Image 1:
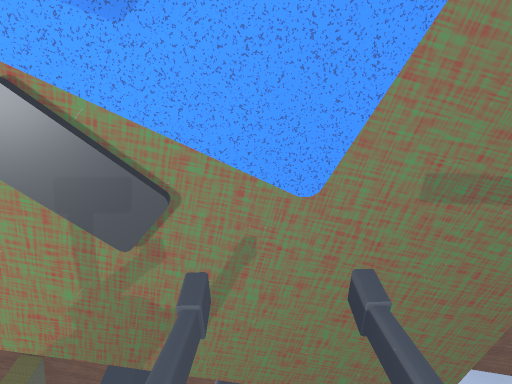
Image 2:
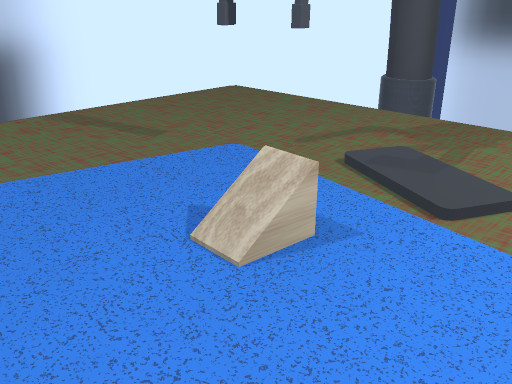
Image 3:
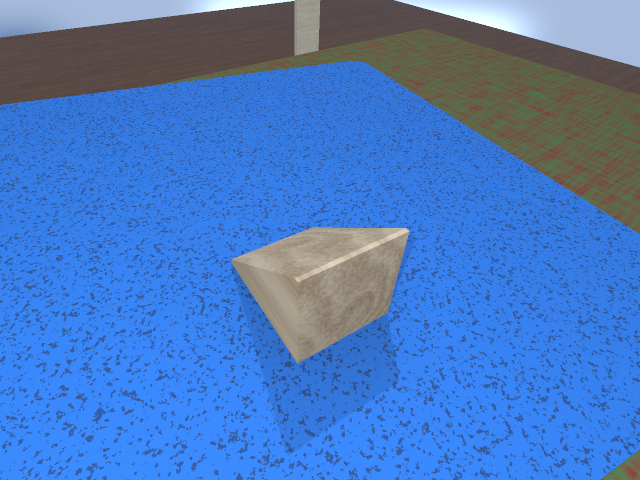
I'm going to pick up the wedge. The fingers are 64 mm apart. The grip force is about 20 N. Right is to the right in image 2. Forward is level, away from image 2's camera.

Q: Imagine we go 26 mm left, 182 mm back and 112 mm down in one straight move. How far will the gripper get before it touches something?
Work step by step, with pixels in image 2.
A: Path of the gripper's tip: (262, 26) to (222, 224)
Height above the table: 119 mm to 6 mm
After 154 mm, a finger hits the wedge at (272, 147).
Answer: About 154 mm
